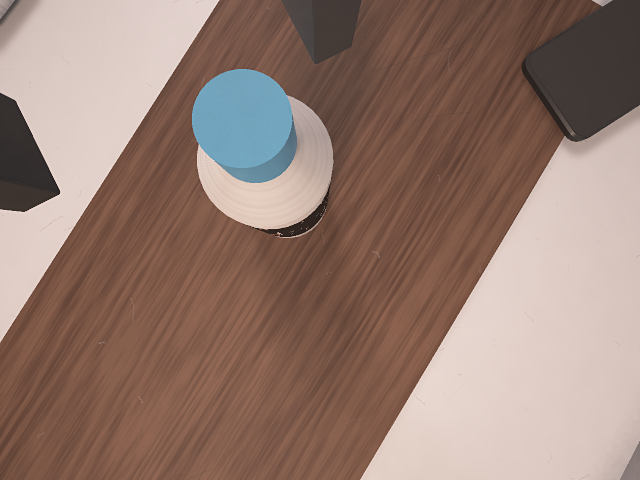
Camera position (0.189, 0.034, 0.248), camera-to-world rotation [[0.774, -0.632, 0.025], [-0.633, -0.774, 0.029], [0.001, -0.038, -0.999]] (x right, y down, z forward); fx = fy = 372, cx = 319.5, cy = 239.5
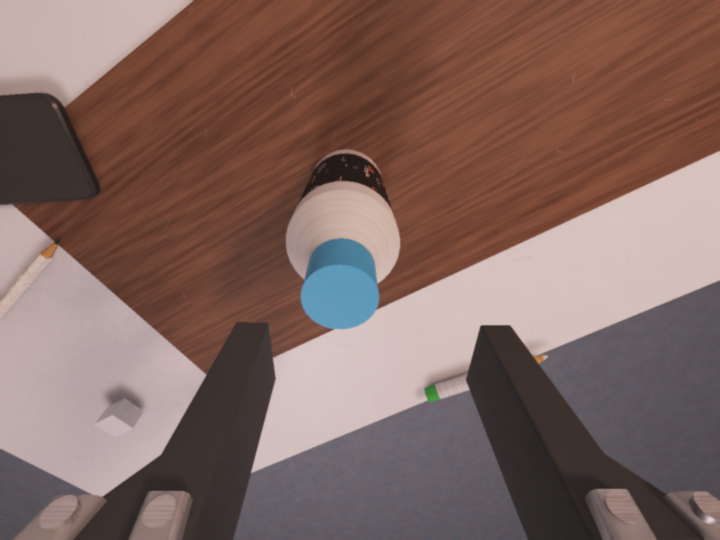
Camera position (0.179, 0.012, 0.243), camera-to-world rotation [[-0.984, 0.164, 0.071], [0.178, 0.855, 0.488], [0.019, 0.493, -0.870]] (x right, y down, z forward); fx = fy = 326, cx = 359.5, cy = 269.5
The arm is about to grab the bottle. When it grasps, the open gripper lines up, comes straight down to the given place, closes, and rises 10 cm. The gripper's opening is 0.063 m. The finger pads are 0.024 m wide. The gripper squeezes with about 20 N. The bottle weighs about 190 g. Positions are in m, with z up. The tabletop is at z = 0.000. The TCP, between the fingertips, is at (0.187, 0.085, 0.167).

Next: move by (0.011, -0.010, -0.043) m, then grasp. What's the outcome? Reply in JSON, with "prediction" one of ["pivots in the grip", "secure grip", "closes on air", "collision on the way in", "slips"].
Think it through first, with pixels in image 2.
Open fingertips: (262, 264) and (413, 266)
Their height above the table: 0.124 m
Way in: clear.
The fingers overlap it by 0.023 m from their tips.
Width at the pads: 0.027 m
Once gripped, the pads press on it head-on.
Weight: about 190 g
Center of mass: (344, 216), 0.001 m horizontally from the middle of where it's gripped
The pads can hold that.
Answer: {"prediction": "secure grip"}

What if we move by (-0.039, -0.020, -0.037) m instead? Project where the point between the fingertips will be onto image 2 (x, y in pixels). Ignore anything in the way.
(462, 228)

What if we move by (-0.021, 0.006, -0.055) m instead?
(412, 272)
